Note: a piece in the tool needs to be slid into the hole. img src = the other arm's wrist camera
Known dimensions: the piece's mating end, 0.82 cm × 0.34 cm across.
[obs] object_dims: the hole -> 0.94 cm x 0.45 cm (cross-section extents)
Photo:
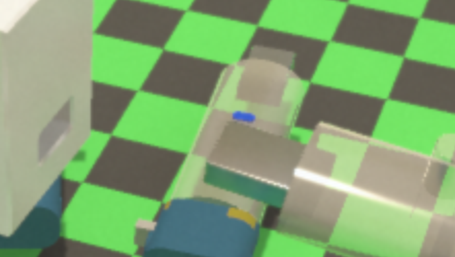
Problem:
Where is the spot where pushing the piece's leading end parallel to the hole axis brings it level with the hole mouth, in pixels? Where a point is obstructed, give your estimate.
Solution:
(53, 102)
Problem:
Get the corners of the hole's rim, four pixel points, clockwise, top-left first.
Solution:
(73, 96), (72, 125), (39, 166), (39, 136)
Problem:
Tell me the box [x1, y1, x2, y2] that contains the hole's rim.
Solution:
[39, 96, 73, 166]
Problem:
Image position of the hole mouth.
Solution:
(56, 131)
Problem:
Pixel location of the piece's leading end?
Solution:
(216, 151)
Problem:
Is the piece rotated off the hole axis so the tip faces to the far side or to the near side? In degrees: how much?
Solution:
near side, 5°
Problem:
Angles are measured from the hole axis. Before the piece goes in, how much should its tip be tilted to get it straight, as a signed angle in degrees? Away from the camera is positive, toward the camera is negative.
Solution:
+5°
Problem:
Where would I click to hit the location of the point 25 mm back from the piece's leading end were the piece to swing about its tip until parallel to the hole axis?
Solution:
(421, 212)
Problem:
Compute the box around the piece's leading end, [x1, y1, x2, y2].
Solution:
[202, 120, 228, 181]
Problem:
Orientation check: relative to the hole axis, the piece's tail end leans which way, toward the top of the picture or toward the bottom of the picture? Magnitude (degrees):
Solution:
down, 1°
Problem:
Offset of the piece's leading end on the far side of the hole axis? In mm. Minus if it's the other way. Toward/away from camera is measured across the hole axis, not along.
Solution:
-3.6
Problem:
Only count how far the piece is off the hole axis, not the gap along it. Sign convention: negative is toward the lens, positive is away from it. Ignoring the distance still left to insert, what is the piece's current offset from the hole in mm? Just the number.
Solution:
-3.6
